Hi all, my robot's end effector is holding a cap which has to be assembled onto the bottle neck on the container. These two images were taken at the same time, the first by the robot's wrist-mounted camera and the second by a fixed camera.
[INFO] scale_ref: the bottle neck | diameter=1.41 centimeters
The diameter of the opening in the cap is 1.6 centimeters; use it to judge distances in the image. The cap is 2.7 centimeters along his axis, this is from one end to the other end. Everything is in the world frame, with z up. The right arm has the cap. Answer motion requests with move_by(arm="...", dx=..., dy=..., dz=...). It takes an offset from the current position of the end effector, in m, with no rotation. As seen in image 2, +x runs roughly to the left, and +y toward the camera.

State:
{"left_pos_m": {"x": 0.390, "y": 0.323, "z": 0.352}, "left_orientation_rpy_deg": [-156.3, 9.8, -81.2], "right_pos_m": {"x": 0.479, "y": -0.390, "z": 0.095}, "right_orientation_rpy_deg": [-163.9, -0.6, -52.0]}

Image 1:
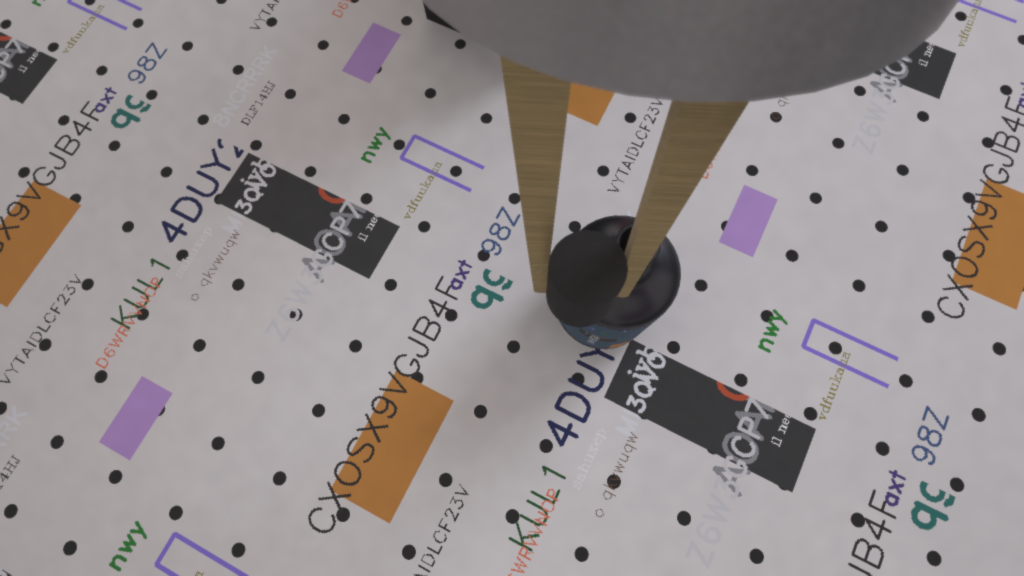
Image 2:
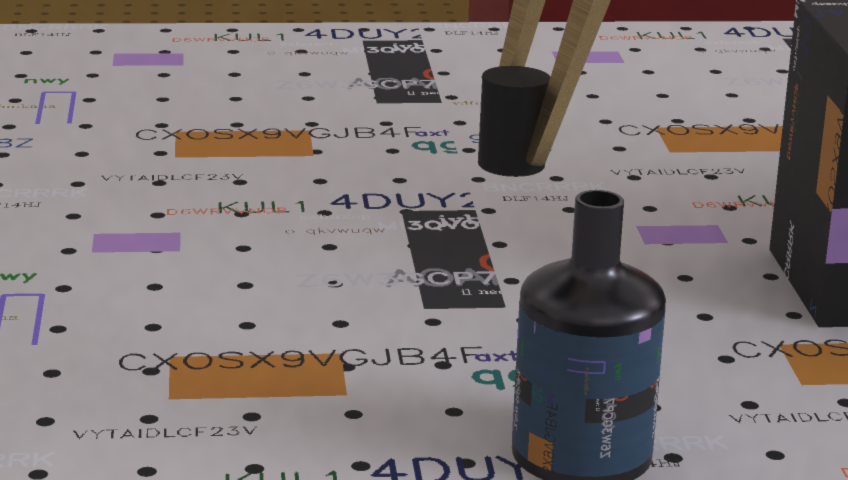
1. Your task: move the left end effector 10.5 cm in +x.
move_by(arm="left", dx=0.105, dy=0.000, dz=0.000)
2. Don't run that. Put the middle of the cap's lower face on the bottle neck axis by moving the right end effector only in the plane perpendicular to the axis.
move_by(arm="right", dx=-0.026, dy=0.003, dz=0.000)
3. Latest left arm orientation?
[-156.3, 9.8, -81.2]
